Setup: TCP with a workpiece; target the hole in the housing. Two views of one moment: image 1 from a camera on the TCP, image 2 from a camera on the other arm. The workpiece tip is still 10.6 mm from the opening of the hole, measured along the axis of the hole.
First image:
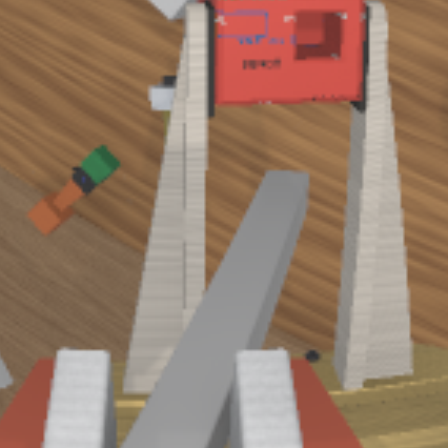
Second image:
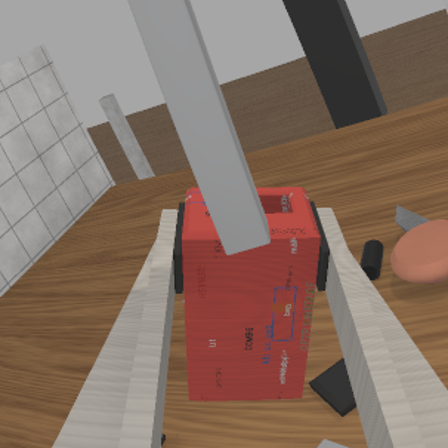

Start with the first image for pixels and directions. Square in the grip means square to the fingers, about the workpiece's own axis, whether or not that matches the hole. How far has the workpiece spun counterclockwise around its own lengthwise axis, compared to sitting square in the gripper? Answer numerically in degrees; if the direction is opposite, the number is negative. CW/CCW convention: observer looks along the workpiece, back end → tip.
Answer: 0

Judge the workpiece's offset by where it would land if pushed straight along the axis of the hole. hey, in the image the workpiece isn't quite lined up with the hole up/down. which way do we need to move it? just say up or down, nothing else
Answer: up

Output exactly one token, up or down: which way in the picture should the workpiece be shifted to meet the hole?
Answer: up

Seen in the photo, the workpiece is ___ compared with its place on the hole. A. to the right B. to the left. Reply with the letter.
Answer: B

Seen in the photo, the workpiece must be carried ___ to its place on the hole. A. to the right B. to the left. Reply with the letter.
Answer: A

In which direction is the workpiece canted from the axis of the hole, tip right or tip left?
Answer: Right

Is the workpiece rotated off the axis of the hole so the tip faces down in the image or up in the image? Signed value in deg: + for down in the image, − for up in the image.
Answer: -1
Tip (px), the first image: (286, 190)
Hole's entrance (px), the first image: (319, 36)
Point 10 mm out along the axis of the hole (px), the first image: (329, 44)
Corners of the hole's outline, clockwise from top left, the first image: (297, 13), (343, 12), (341, 58), (296, 60)
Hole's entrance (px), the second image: (271, 201)
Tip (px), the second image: (247, 236)
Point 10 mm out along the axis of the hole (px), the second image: (272, 170)
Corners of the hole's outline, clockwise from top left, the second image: (250, 193), (288, 192), (293, 211), (252, 212)
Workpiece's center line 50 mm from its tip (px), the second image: (168, 23)
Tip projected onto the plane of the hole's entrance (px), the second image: (246, 274)
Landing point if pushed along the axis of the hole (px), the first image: (279, 174)
